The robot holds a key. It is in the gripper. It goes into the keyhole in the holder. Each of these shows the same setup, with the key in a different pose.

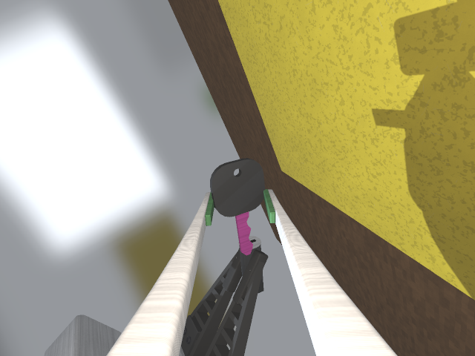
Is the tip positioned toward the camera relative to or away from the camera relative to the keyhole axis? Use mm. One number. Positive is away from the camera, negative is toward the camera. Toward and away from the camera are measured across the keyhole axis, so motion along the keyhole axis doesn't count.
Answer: -11.1
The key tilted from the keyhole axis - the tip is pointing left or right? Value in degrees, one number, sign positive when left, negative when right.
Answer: -2
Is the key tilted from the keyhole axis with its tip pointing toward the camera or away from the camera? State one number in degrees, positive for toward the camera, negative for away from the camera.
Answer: -1
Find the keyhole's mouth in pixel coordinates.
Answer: (249, 242)
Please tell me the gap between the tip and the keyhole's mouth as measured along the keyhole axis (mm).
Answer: 0.2 mm

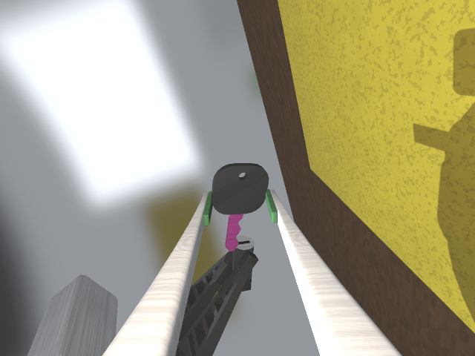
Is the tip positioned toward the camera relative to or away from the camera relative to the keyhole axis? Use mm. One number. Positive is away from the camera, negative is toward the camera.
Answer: -11.0
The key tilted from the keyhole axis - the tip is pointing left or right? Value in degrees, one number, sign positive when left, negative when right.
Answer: 5
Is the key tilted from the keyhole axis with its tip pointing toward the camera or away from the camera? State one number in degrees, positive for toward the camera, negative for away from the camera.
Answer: -5
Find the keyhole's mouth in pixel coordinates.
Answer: (243, 242)
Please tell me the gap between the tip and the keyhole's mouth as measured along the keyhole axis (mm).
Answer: 2.8 mm

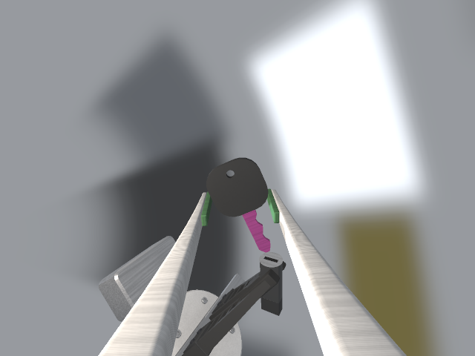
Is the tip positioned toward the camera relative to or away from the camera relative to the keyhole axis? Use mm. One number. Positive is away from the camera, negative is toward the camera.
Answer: -5.5
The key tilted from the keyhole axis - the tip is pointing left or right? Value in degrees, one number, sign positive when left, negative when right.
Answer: -21
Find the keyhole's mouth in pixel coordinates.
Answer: (271, 259)
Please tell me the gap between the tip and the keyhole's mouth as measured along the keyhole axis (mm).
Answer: 9.7 mm
